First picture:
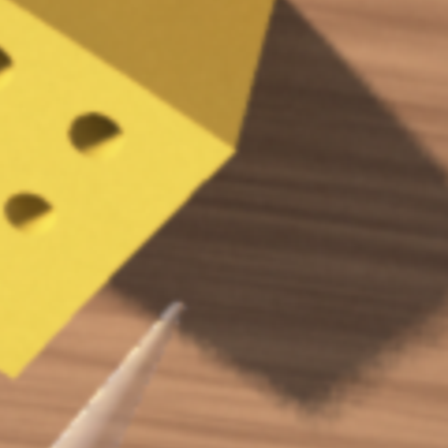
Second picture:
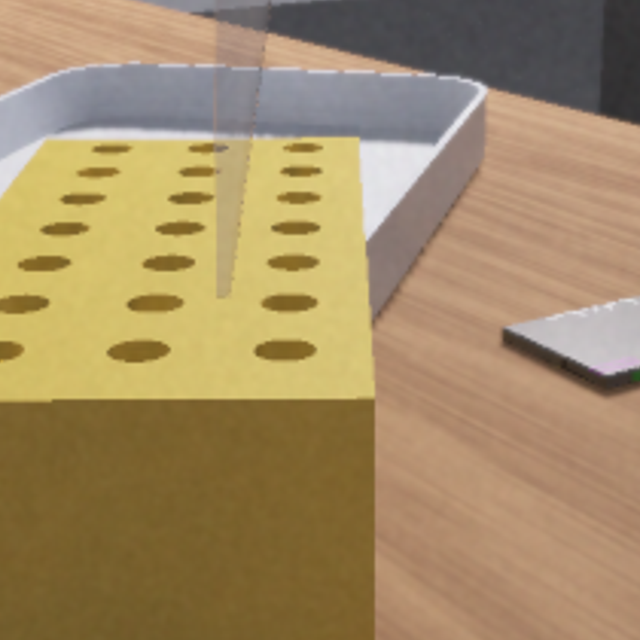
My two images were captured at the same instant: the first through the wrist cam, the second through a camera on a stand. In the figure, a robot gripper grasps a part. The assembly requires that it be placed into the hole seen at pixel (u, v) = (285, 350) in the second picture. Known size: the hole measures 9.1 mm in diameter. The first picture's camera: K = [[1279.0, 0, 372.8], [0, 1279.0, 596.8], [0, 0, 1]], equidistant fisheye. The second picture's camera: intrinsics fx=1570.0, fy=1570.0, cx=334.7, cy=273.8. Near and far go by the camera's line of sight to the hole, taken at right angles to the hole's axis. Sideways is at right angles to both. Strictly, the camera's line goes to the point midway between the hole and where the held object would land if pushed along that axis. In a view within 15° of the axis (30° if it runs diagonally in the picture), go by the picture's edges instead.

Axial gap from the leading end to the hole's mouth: 0.016 m
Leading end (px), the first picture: (178,306)
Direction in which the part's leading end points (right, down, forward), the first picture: [0.20, -0.66, 0.73]
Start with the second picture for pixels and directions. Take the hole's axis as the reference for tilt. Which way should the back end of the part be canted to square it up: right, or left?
It should be canted left.
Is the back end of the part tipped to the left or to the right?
right
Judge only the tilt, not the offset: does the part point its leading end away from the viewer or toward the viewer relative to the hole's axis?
Toward
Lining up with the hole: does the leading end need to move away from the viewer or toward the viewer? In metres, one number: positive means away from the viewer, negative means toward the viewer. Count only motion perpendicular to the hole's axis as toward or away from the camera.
0.024
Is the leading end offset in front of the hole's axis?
Yes
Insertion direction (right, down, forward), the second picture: [0.01, 0.95, 0.31]
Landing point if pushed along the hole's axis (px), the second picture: (226,418)
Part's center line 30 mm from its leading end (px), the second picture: (239,54)
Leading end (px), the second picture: (223,296)
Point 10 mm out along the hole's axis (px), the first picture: (81,173)
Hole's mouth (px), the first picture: (95,136)
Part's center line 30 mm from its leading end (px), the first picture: (110,411)
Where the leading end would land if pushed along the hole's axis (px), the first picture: (195,240)
